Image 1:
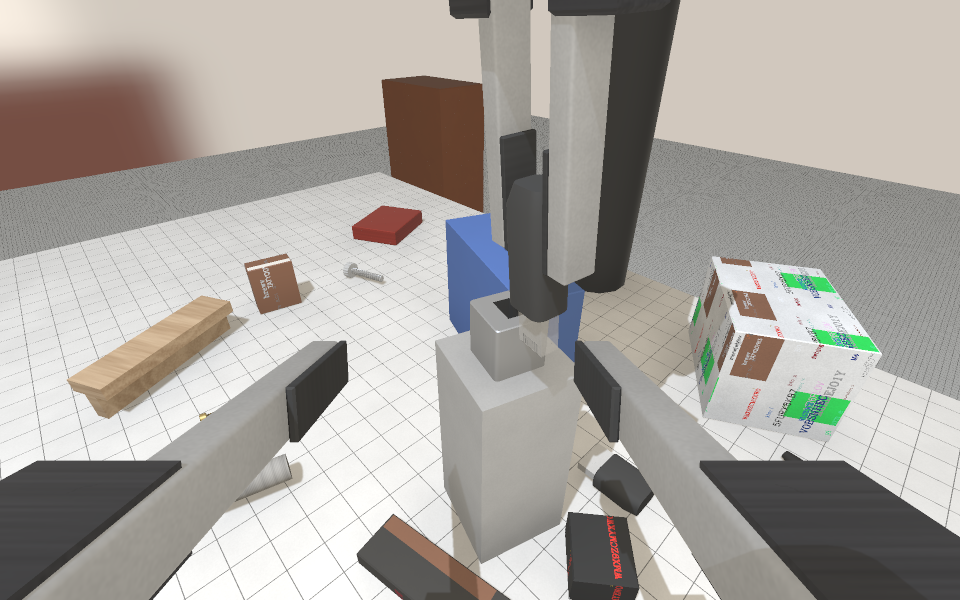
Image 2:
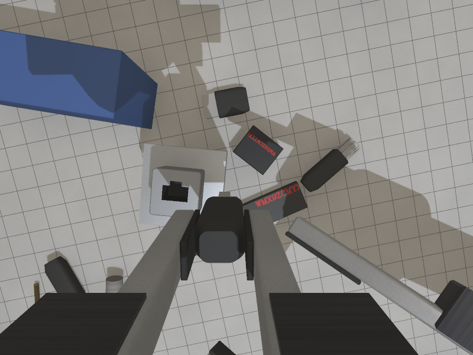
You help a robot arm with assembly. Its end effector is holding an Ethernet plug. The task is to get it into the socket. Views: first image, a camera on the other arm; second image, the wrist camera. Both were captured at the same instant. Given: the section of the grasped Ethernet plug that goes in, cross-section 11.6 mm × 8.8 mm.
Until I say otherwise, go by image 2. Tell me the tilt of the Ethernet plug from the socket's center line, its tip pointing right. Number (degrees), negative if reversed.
+1

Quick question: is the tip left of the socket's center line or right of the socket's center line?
Right

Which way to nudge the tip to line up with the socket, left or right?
Left

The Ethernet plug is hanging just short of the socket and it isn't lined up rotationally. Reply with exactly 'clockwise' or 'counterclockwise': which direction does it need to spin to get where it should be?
clockwise

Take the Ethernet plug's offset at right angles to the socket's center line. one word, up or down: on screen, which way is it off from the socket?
down

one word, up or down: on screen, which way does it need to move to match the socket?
up

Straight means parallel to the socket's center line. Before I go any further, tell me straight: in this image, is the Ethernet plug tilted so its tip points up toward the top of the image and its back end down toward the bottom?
Yes

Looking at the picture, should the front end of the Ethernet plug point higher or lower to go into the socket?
lower

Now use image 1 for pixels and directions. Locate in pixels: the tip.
(538, 344)

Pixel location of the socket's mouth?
(508, 308)

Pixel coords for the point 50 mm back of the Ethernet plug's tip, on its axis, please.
(538, 196)

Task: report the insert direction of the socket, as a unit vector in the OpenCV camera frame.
[0.00, 0.84, 0.54]

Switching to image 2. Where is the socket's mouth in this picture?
(175, 193)

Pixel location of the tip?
(224, 203)

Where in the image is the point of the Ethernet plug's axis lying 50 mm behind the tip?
(219, 242)

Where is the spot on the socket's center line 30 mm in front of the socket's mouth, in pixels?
(160, 204)

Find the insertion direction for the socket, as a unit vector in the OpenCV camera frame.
[-0.02, -0.10, 1.00]

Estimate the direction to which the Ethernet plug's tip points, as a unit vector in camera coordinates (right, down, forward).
[0.00, -0.17, 0.99]

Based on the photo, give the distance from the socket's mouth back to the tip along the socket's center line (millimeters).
0.5 mm

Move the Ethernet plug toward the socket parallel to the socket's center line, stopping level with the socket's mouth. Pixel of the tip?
(224, 203)

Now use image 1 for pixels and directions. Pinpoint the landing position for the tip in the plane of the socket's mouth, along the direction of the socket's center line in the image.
(538, 345)

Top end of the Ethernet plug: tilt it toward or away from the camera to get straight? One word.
away

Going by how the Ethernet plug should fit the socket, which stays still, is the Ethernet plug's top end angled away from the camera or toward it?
The top end is angled 2 degrees toward the camera.
